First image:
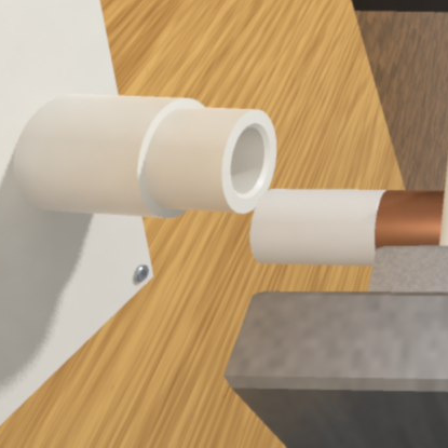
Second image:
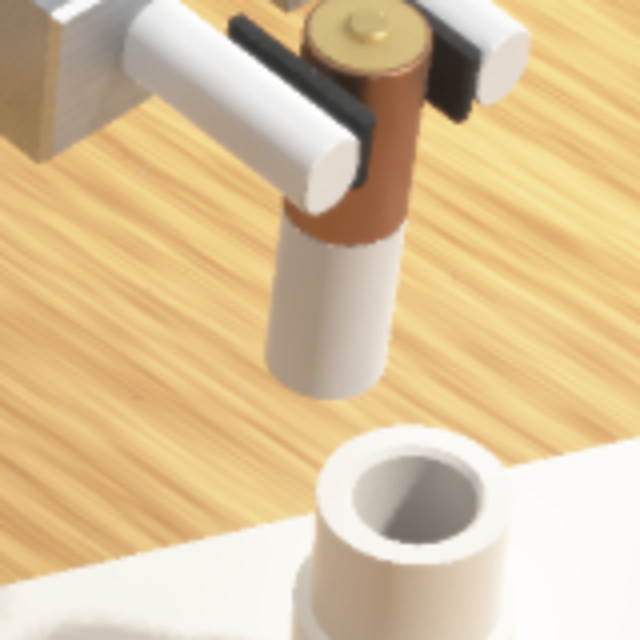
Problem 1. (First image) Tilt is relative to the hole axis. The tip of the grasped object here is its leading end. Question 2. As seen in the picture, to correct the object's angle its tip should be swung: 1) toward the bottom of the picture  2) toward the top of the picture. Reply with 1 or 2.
2

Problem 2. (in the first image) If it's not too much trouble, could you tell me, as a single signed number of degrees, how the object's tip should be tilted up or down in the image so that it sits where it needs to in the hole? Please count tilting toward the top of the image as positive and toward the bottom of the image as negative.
+3°

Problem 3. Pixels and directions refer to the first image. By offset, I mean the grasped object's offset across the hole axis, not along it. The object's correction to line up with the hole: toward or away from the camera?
Away

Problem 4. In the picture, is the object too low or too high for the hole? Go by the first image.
It's too low in the picture.

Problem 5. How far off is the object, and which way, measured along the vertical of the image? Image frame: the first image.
13.2 mm toward the bottom
